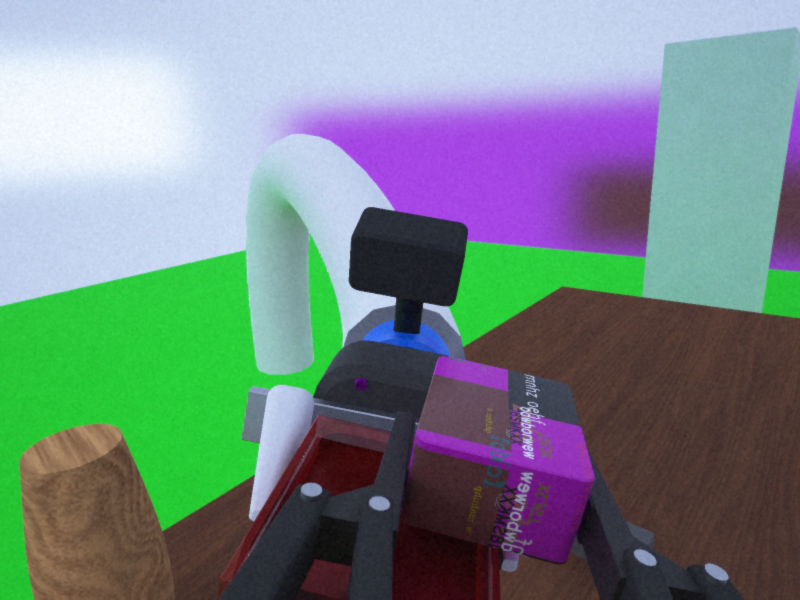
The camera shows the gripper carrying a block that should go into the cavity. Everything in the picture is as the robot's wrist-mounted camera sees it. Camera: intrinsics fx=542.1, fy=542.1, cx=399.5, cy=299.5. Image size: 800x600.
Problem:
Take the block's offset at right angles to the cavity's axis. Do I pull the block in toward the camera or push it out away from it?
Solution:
Pull it in toward the camera, 21.7 mm.
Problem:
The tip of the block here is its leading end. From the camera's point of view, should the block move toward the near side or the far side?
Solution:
Toward the near side.
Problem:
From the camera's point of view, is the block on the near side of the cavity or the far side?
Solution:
The far side.
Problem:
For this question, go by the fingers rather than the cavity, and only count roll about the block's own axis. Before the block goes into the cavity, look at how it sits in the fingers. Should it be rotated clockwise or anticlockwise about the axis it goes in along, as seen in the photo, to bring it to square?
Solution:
It should be rotated anticlockwise.
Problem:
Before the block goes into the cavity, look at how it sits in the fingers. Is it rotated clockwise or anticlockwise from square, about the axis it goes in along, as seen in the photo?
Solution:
It's rotated clockwise from square.
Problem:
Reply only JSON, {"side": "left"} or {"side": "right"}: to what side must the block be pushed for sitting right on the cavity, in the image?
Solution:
{"side": "left"}
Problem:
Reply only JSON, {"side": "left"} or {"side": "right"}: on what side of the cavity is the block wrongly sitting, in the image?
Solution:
{"side": "right"}
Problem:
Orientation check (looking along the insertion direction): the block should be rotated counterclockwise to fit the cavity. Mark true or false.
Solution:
True
